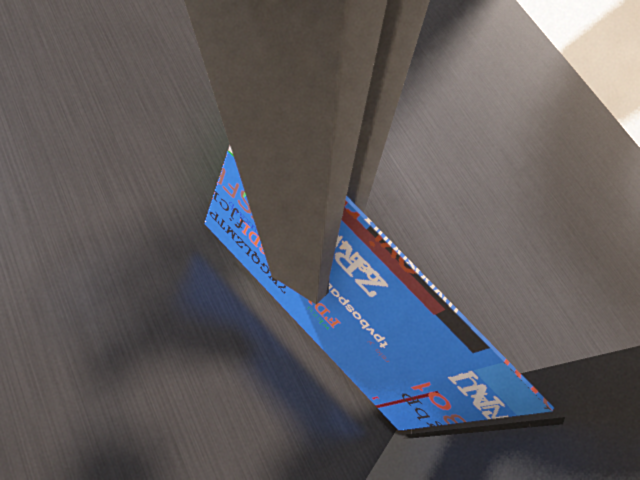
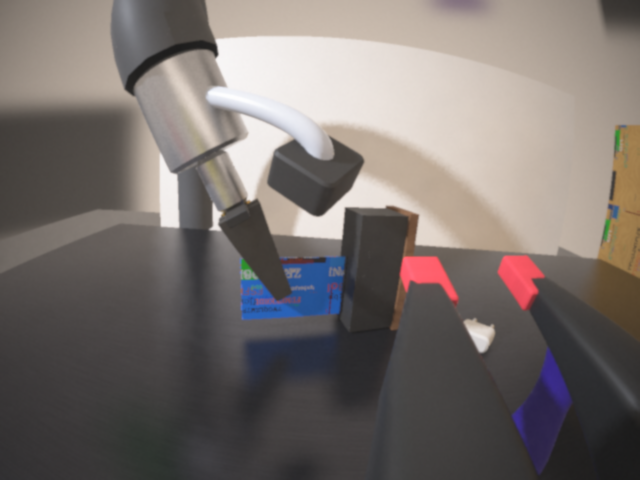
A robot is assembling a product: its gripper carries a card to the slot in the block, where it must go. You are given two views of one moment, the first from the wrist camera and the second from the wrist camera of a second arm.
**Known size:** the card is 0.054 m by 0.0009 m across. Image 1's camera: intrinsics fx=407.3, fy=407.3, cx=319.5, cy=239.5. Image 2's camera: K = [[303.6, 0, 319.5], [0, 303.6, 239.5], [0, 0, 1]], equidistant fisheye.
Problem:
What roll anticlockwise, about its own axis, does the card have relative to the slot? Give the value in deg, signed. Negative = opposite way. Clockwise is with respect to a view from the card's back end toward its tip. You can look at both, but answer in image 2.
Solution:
0

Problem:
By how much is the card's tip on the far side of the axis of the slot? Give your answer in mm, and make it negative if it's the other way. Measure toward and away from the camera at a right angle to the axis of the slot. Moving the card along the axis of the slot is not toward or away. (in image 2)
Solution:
0.4

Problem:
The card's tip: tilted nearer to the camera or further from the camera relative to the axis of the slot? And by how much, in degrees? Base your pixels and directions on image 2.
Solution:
0°

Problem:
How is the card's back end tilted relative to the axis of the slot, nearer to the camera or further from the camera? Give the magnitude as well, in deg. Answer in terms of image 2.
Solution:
0°

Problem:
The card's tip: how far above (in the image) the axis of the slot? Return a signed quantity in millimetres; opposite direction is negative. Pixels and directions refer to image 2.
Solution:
0.1

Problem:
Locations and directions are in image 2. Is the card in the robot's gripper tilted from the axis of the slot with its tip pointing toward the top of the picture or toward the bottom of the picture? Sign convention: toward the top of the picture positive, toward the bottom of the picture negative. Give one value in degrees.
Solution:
0

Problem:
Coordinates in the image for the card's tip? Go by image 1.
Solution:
[459, 421]

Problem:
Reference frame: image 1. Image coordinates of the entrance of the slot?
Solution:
[466, 430]

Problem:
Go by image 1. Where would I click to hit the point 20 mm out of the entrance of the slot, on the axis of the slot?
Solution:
[407, 369]

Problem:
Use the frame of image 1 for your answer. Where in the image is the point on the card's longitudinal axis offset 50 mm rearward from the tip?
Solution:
[318, 273]

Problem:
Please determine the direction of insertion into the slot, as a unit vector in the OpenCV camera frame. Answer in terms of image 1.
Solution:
[0.69, 0.72, -0.07]

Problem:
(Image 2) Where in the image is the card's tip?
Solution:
[341, 285]

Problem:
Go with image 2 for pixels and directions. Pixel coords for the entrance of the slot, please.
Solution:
[344, 285]

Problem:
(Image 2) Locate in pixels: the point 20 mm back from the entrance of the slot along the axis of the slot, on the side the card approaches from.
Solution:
[322, 287]

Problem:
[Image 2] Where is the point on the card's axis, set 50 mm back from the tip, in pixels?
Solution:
[284, 288]

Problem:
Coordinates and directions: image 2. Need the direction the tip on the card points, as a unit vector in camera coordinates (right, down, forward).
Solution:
[0.96, -0.01, 0.29]

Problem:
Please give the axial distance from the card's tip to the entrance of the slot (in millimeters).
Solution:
2.3 mm

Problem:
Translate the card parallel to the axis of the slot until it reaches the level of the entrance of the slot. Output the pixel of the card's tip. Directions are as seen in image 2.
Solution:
[344, 285]

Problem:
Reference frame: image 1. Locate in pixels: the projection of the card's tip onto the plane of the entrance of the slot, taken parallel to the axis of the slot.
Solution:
[466, 429]
